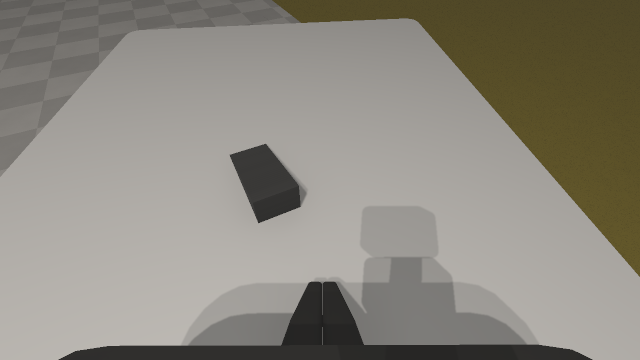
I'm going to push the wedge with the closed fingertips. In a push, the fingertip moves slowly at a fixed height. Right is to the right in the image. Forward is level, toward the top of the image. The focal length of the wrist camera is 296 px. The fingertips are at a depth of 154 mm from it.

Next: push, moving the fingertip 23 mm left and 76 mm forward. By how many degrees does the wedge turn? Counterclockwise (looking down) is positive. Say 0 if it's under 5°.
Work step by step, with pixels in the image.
The push goes from (322, 292) to (288, 185).
In the image, it goes mostly up.
The center of mass is at (265, 181).
The push's line passes right of the center of mass.
Pushing up, right of the center of mass, turns it counterclockwise.
Answer: 13

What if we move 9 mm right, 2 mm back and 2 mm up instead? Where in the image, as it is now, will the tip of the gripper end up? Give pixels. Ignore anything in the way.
(340, 293)
